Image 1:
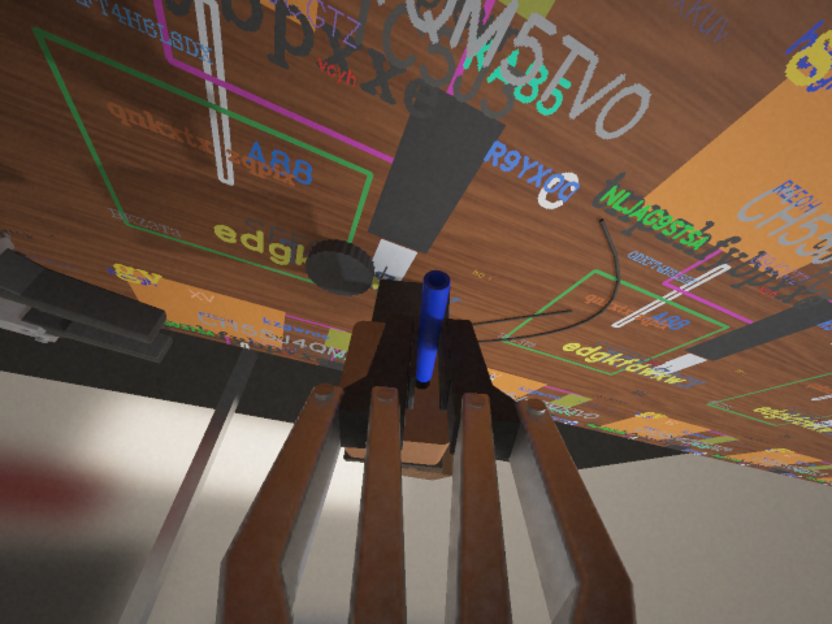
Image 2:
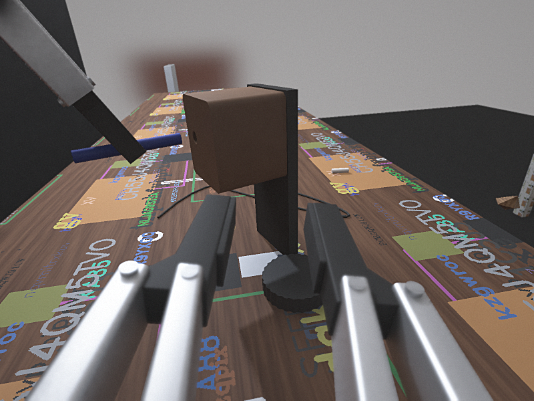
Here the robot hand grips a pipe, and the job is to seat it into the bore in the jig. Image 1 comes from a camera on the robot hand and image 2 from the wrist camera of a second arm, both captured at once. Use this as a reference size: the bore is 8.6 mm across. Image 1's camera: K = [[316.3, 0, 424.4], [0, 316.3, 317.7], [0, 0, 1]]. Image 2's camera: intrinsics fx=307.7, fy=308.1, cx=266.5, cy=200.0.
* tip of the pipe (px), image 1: [423, 374]
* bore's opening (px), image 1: [421, 380]
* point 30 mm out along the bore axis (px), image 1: [425, 353]
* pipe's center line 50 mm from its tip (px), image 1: [432, 314]
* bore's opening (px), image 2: [194, 137]
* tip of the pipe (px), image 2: [180, 138]
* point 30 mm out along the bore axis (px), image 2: [153, 144]
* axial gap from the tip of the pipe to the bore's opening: 10.6 mm
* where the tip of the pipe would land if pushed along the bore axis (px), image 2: [194, 136]
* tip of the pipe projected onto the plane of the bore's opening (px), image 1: [422, 382]

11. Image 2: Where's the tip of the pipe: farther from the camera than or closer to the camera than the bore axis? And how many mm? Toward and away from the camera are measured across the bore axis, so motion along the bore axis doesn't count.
closer, 0.1 mm
